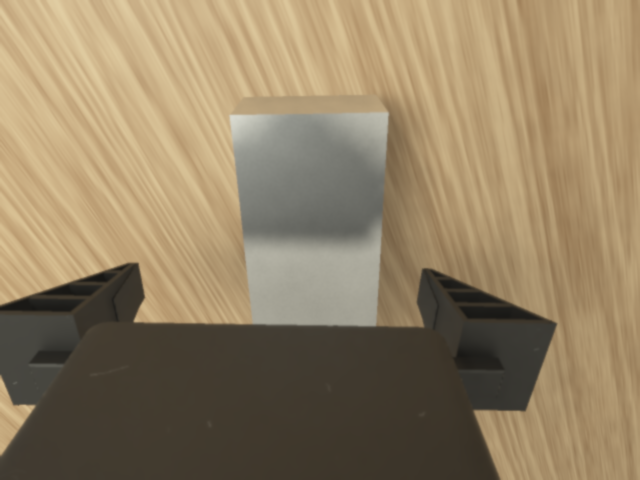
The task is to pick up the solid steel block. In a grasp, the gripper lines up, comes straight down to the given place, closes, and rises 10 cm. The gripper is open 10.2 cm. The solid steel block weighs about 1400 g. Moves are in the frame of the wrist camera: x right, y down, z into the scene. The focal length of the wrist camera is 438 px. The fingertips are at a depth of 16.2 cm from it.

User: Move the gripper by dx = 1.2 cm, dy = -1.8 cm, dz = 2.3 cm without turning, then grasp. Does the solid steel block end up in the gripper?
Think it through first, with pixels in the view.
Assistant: Open fingertips: (192, 231) and (434, 236)
Their height above the table: 1.3 cm
Way in: clear.
The fingers overlap it by 1.9 cm from their tips.
Width at the pads: 5.2 cm
Once gripped, the pads press on it head-on.
Weight: about 1400 g
Center of mass: (313, 240), 0.2 cm horizontally from the middle of where it's gripped
The pads can hold that.
Answer: Yes

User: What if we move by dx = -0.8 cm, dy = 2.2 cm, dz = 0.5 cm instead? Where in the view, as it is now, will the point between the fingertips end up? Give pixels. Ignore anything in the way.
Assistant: (262, 340)

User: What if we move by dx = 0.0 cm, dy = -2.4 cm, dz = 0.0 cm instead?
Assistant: (281, 219)
